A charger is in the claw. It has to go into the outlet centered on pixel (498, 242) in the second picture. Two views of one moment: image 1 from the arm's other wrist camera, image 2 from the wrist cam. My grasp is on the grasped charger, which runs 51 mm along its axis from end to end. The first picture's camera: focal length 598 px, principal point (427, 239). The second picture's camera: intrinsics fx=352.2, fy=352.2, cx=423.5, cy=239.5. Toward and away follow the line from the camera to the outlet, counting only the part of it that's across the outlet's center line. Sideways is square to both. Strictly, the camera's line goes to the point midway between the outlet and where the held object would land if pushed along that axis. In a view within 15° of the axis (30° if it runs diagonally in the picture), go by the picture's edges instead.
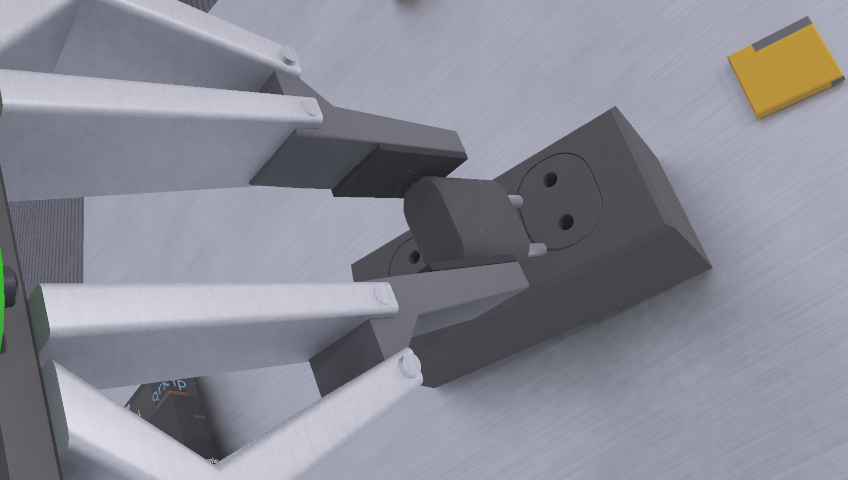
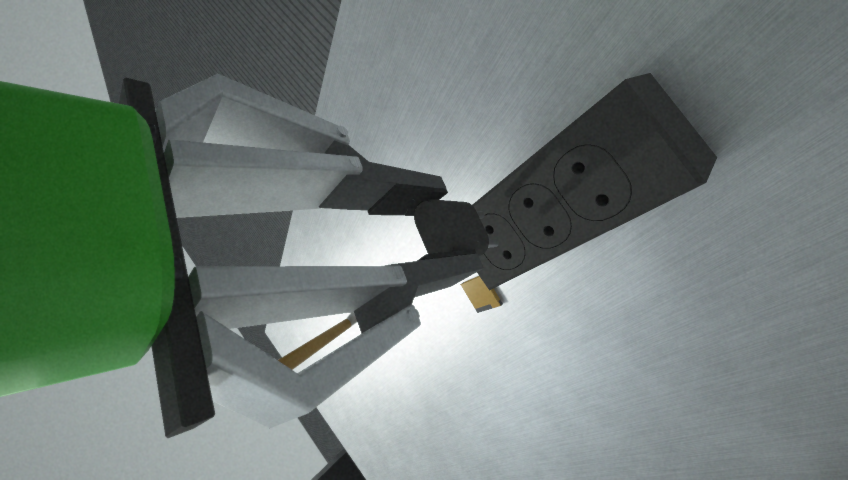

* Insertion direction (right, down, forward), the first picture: [0.60, 0.30, 0.74]
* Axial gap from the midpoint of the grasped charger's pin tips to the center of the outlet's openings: 11 mm

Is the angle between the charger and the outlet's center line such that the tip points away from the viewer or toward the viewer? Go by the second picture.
Away

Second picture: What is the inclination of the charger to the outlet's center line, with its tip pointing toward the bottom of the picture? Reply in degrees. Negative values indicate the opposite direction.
+15.9

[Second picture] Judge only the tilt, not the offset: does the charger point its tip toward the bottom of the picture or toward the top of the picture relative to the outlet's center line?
Down
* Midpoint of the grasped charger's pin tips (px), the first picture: (530, 224)
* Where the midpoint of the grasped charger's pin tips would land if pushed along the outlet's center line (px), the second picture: (498, 222)
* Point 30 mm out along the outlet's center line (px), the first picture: (516, 168)
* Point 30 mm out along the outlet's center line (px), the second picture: (471, 262)
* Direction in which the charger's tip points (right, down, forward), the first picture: [0.66, -0.04, 0.75]
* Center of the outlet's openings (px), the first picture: (557, 200)
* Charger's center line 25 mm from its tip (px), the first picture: (487, 226)
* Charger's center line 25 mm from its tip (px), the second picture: (463, 229)
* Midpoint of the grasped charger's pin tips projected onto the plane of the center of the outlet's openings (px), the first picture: (544, 234)

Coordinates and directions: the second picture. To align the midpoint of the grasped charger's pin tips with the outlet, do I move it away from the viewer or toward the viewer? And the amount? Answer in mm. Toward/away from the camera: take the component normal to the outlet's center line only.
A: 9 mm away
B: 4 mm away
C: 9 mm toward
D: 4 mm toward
A

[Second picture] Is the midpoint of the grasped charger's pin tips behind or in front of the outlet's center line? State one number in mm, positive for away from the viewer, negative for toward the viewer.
-9
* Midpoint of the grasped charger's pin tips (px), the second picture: (488, 228)
